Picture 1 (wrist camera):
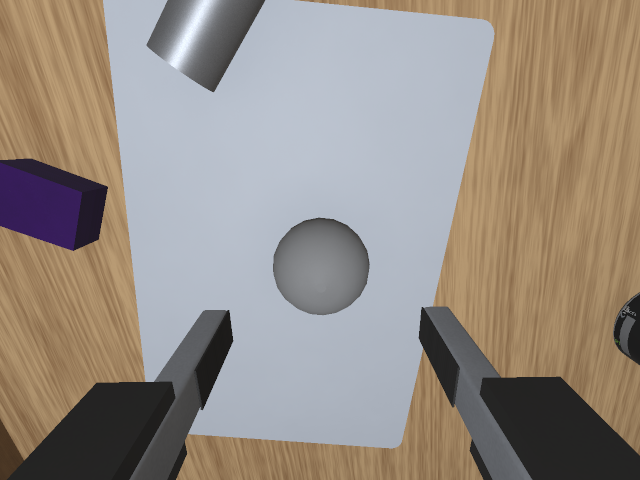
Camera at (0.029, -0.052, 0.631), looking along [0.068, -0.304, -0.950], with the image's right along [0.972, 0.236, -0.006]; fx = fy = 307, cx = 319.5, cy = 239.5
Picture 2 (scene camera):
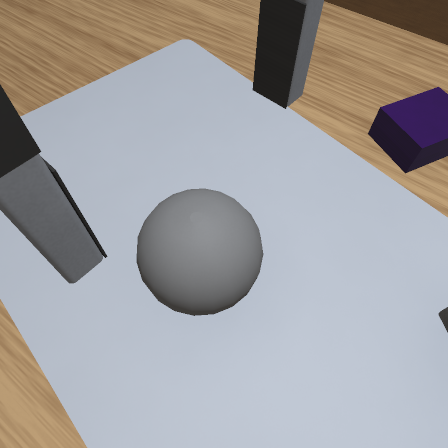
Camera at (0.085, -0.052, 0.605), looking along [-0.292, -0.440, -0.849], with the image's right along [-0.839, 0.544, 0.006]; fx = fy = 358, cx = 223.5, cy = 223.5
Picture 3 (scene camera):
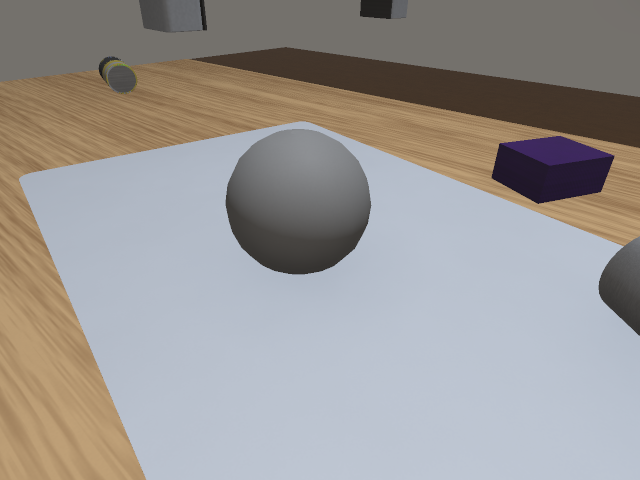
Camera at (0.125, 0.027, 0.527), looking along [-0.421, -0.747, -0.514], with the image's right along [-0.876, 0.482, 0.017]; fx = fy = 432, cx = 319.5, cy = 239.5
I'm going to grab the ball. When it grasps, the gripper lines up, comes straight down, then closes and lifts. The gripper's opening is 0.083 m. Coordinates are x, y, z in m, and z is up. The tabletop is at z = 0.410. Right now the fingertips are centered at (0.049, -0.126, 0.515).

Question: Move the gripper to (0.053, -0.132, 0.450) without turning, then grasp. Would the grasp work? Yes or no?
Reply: Yes
